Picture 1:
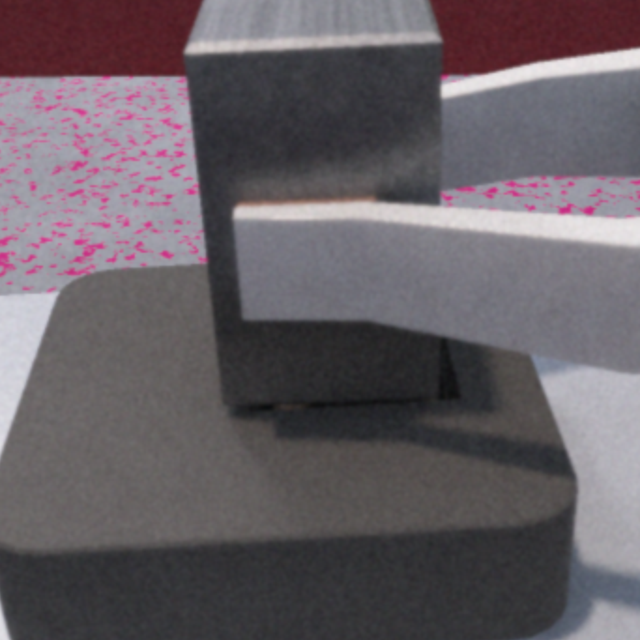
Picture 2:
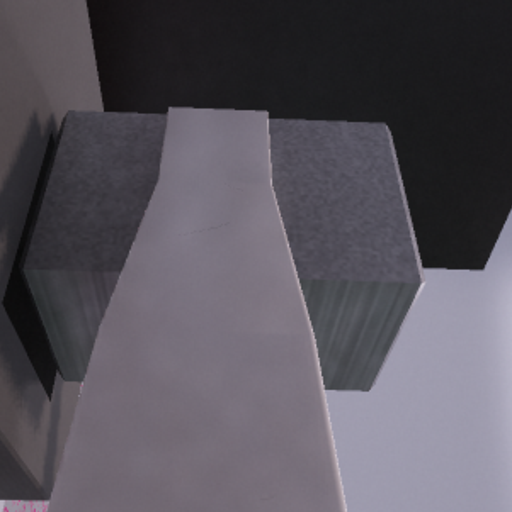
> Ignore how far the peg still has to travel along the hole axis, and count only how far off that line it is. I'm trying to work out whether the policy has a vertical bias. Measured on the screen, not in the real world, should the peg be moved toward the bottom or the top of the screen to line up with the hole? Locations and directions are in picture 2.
Bottom
